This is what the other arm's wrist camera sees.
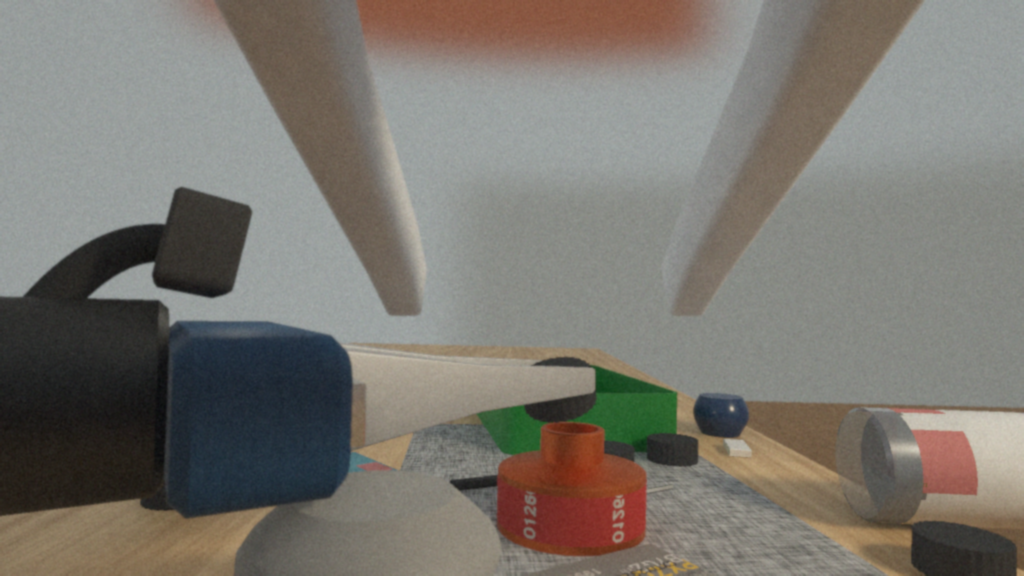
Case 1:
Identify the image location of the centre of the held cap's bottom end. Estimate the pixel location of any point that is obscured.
[560, 402]

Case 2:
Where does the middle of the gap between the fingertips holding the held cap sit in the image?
[569, 375]

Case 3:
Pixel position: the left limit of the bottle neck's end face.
[542, 426]

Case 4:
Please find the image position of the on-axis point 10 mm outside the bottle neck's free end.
[572, 407]

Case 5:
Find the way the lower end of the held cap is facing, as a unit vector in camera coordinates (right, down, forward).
[0.19, 0.92, 0.34]

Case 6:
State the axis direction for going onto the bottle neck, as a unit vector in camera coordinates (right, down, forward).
[-0.02, 1.00, -0.02]

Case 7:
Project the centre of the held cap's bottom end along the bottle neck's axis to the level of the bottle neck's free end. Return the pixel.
[559, 429]

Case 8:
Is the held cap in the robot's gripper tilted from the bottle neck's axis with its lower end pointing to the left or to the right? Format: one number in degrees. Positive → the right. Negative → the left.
+10

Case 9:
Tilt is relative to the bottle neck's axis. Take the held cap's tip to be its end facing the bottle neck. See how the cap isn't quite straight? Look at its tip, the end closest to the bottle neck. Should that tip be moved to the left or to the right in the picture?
Left

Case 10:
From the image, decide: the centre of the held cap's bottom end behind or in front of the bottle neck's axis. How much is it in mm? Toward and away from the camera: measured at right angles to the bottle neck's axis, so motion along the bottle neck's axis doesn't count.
Hard to tell from this view: somewhere between 12.0 mm in front and 1.0 mm in front. A closer look or another angle would help.

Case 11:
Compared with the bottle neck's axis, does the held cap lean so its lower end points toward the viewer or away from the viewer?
away

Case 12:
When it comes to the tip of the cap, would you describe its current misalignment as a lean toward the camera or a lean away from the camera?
Away
